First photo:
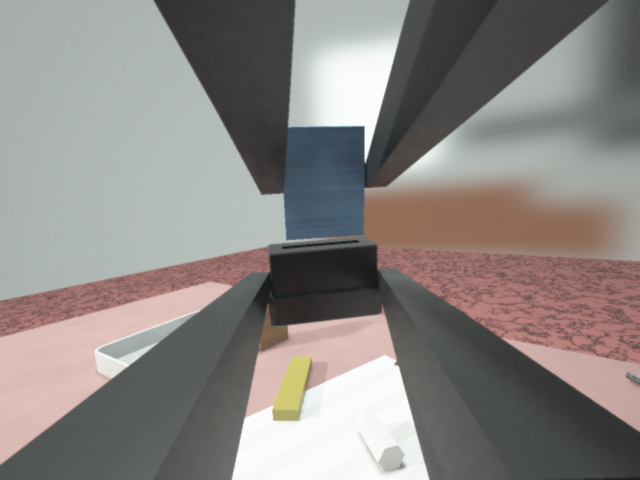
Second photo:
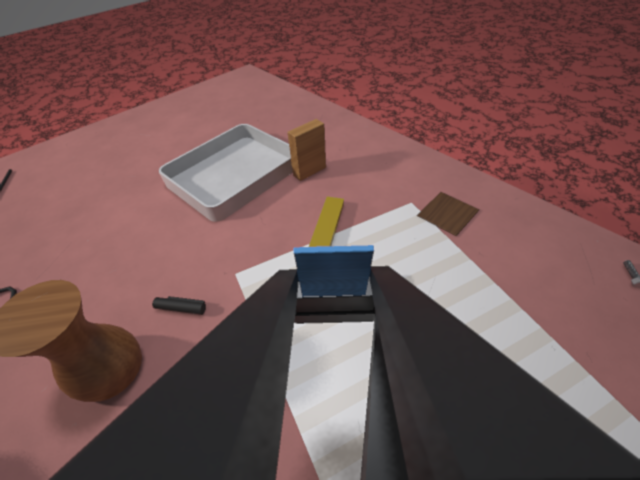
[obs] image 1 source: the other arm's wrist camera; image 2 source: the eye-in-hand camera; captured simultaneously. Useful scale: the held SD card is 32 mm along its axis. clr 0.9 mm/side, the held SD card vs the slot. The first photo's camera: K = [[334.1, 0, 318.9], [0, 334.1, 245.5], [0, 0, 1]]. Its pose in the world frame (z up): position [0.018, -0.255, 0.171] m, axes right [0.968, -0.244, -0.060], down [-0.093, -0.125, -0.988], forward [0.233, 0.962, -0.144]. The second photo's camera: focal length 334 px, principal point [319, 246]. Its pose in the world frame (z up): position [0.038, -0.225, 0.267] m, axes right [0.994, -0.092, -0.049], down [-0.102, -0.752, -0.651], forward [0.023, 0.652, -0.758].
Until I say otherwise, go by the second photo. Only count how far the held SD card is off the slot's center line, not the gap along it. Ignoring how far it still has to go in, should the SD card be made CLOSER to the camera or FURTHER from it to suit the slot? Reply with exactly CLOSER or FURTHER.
FURTHER
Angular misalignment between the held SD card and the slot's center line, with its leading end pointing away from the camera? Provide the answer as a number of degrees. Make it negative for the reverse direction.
1.3
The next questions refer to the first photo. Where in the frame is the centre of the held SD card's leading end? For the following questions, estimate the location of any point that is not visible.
[325, 237]
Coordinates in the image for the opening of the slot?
[321, 244]
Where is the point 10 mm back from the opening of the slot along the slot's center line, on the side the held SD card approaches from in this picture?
[319, 214]
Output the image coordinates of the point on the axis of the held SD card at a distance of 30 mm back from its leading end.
[322, 133]
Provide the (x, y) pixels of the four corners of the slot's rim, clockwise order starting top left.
[281, 246], [357, 239], [360, 242], [282, 249]
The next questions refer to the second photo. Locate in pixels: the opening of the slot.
[332, 282]
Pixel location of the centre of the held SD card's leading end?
[333, 293]
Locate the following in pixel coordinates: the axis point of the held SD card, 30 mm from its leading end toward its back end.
[333, 252]
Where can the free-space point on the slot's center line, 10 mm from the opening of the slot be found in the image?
[332, 270]
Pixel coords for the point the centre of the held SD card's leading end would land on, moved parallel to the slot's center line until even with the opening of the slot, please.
[333, 298]
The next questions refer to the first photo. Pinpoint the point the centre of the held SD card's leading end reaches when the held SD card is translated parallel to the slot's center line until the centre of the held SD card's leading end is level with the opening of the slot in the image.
[325, 249]
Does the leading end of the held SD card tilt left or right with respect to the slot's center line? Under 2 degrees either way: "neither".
neither
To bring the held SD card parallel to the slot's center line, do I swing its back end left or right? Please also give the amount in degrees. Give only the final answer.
Left, 1.2 degrees
